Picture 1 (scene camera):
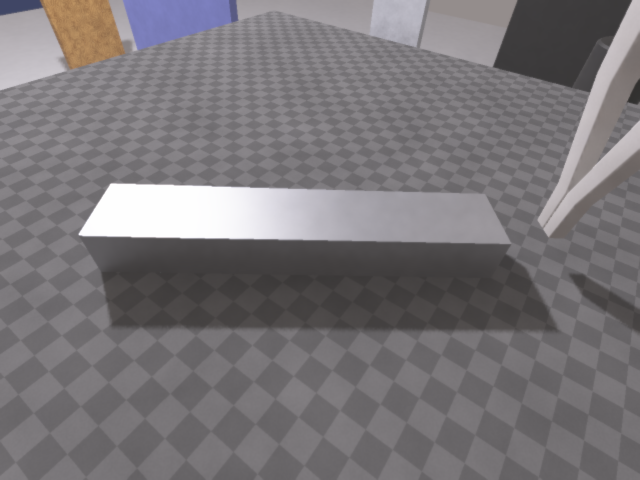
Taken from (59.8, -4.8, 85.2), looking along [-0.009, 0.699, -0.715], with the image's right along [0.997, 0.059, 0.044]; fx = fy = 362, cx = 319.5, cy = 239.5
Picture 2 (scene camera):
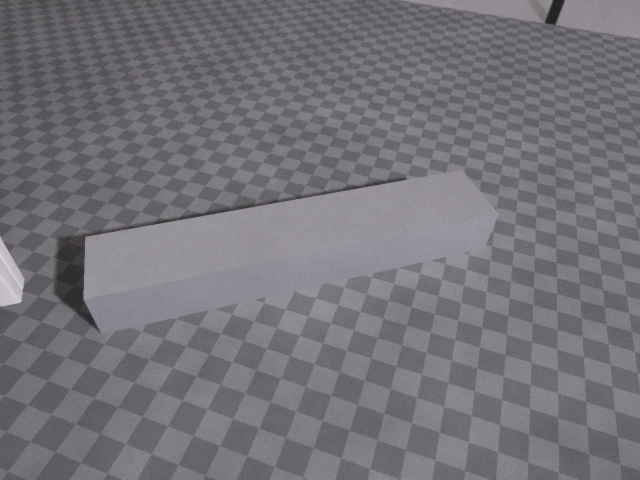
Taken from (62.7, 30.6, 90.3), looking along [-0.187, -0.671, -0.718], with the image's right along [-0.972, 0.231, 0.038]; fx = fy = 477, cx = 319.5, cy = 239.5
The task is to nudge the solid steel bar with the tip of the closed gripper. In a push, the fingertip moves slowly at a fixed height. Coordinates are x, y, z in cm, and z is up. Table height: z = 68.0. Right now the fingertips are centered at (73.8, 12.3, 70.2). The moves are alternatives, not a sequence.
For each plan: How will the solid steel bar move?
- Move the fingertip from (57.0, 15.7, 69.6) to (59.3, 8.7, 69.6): It slides along with almost no turn.
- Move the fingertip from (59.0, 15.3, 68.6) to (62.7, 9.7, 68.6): It slides, and turns clockwise by about 25° (seen from above).
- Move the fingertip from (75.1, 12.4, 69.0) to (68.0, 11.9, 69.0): It slides along with almost no turn.
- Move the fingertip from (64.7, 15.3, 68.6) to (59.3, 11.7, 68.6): It slides, and turns clockwise by about 10° (seen from above).
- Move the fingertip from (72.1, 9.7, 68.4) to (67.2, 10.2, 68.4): It slides along with almost no turn.
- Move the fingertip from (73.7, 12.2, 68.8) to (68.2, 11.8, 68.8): It slides along with almost no turn.
